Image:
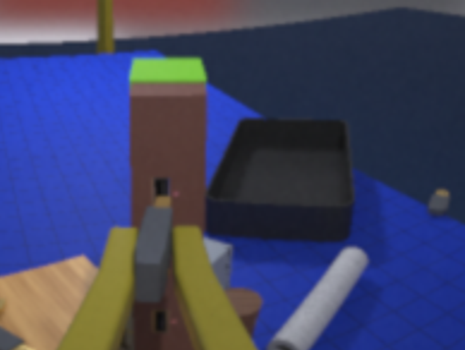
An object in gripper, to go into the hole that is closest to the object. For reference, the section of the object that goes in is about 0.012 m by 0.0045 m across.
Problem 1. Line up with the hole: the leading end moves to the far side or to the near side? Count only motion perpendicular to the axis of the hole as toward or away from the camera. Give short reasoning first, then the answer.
Leading end at (163, 211), hole at (161, 193)
Gap along the axis ≈ 16.8 mm
Pushed straight in, it lands at (163, 188)
Its miss has a component of 4.9 px to the near side
Scale that way ≈ 2.39 px/mm
Offset = 4.9 / 2.39 = 2.1 mm
=> far side
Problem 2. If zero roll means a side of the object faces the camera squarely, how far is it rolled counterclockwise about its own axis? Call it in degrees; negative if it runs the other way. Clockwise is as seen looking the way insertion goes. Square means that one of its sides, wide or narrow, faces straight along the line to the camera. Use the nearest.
10
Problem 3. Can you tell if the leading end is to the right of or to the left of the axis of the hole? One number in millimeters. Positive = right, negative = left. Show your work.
Leading end at (163, 211), hole at (161, 193)
Gap along the axis ≈ 16.8 mm
Pushed straight in, it lands at (163, 188)
Its miss has a component of 2.7 px right
Scale that way ≈ 2.85 px/mm
Offset = 2.7 / 2.85 = 0.9 mm
=> 0.9
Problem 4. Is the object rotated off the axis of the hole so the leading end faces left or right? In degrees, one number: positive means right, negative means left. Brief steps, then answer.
Leading end at (163, 211)
30 mm back along its center line: (152, 261)
If it were straight, that would be at (164, 261)
The difference has a component of 11.6 px left
At about 3.65 px/mm, that's 11.6 / 3.65 = 3.2 mm
Its tail end leans asin(3.2 / 30) = 6° that way, so its leading end points right
=> 6
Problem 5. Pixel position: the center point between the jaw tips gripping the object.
(155, 239)
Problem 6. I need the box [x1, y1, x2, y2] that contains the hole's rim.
[153, 178, 168, 208]
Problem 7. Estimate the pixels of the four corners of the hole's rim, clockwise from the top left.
(153, 178), (168, 178), (167, 208), (154, 208)
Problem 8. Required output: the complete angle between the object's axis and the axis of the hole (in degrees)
6
